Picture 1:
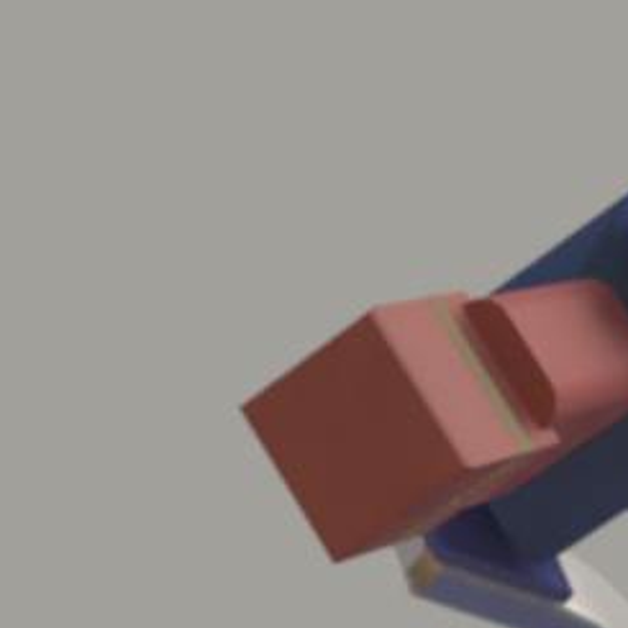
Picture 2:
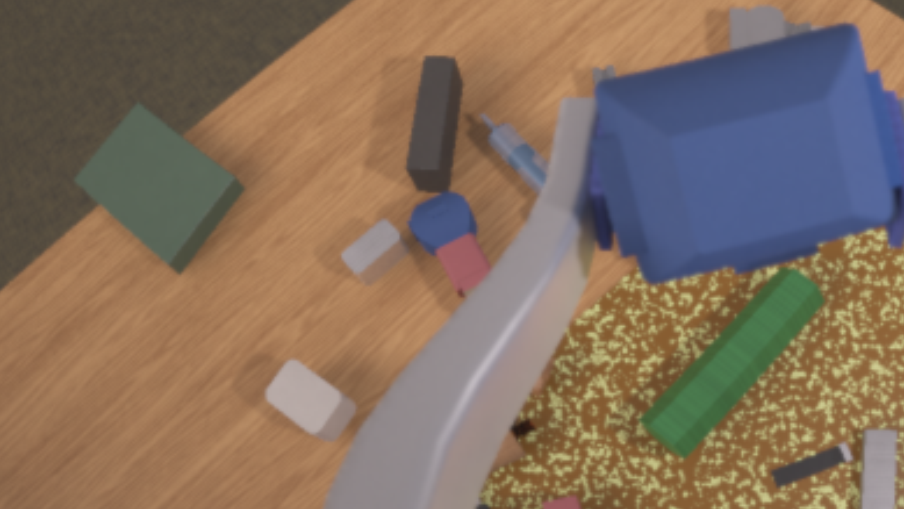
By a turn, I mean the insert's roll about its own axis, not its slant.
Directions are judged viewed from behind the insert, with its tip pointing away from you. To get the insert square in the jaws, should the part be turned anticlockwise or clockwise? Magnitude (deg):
13 degrees clockwise
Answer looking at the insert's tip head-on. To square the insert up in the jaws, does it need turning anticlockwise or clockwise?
anticlockwise
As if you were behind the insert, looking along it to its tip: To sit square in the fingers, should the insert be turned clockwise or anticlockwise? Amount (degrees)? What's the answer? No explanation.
13 degrees clockwise
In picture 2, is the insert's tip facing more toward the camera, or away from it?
away
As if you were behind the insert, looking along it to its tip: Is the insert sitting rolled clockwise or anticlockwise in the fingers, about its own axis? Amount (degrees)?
13 degrees anticlockwise
